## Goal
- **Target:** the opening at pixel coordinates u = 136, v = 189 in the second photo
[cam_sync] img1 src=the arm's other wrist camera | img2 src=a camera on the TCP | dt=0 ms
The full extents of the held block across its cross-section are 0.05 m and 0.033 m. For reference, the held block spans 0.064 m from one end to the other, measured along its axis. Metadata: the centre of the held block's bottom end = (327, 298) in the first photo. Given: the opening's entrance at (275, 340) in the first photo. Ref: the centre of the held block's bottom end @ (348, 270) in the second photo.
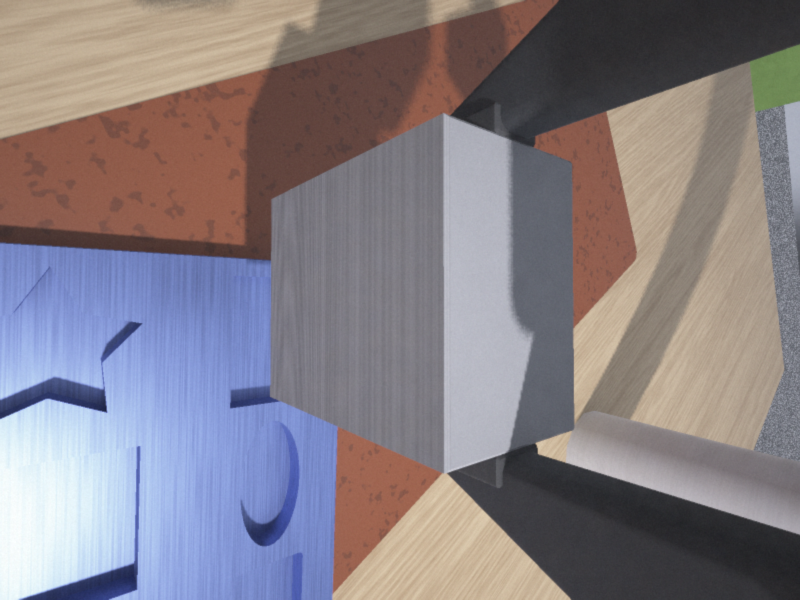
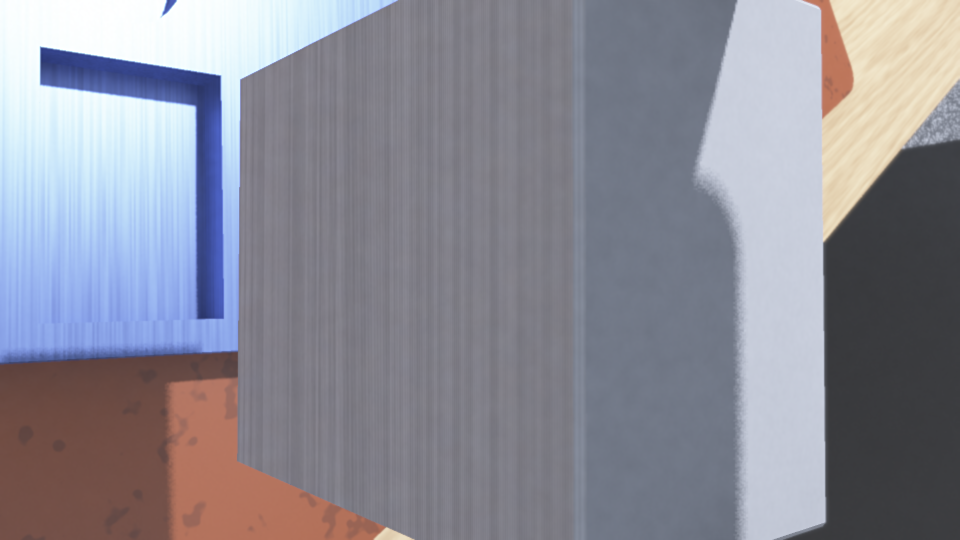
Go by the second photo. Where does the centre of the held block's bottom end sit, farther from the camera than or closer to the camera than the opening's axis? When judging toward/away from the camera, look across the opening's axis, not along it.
farther

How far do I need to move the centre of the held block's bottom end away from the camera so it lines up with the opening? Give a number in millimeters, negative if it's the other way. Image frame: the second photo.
-4

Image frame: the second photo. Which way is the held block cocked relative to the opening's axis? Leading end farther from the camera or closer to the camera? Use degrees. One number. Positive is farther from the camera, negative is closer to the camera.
+1.4

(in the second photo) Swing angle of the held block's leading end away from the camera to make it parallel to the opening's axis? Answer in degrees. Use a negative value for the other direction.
-1.4

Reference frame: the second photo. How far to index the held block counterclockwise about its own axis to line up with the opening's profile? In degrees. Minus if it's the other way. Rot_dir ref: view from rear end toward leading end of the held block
0.0

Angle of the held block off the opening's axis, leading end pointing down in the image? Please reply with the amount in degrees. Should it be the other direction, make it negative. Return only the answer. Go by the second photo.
-2.6

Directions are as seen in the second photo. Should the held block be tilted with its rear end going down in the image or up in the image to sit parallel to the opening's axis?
up

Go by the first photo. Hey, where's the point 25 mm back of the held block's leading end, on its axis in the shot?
(380, 296)

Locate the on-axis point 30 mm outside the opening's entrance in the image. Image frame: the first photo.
(307, 350)

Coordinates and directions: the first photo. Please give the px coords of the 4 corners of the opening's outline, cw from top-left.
(233, 275), (315, 279), (311, 397), (230, 408)

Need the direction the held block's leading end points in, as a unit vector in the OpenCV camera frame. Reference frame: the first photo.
[-0.62, 0.02, 0.79]

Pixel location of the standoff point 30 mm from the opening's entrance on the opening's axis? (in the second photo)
(189, 165)

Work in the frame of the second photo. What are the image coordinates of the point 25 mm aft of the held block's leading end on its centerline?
(449, 268)

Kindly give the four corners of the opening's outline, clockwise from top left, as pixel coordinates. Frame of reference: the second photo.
(39, 45), (221, 75), (224, 318), (38, 323)

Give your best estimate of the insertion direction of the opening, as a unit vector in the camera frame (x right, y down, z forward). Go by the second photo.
[-0.62, 0.07, 0.78]

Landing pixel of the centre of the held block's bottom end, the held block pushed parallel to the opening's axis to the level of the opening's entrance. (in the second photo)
(192, 290)

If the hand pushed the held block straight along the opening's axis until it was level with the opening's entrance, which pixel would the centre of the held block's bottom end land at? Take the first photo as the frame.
(250, 291)
